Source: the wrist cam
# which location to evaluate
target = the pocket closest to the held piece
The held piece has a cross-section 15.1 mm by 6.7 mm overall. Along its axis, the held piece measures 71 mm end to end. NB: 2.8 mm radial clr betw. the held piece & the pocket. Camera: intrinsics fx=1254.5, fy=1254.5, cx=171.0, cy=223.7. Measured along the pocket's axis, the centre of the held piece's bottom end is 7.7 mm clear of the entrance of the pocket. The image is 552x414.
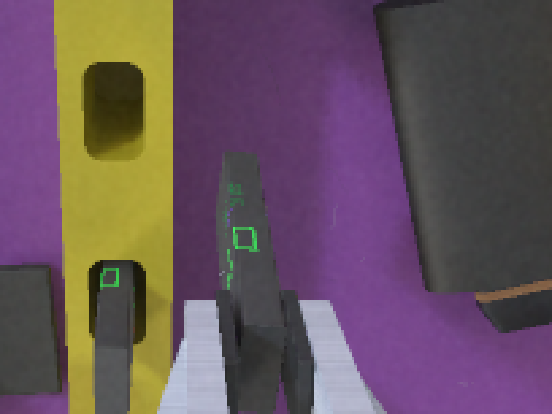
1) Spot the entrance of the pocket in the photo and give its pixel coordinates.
(114, 112)
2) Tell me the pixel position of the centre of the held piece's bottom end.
(236, 186)
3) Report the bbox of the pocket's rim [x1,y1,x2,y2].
[81, 62, 145, 160]
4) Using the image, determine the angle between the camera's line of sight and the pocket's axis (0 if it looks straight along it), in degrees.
19
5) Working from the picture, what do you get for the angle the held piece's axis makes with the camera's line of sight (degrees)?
23
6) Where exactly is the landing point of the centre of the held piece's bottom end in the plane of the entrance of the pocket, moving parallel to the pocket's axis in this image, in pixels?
(234, 172)
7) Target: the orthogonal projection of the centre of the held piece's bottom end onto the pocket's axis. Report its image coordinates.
(112, 125)
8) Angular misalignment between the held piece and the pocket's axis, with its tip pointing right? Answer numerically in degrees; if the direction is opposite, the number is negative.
0
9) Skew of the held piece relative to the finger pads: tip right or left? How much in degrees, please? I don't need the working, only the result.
0°
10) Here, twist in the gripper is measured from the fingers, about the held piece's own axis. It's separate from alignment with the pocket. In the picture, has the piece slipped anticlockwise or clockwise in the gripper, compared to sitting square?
clockwise
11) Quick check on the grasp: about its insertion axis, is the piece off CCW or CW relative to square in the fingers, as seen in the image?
CW
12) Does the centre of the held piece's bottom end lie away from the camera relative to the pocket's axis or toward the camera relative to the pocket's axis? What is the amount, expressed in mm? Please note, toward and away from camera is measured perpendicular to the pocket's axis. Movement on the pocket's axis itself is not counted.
13 mm away
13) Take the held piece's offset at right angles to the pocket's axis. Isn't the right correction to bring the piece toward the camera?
Yes
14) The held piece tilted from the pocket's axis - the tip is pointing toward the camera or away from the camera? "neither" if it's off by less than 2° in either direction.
neither
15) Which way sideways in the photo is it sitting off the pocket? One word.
right
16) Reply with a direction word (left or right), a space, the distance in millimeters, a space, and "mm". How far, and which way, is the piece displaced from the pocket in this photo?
right 24 mm
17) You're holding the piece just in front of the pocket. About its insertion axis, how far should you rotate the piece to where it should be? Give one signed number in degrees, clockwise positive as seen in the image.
-6°
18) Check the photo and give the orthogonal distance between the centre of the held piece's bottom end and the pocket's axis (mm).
28
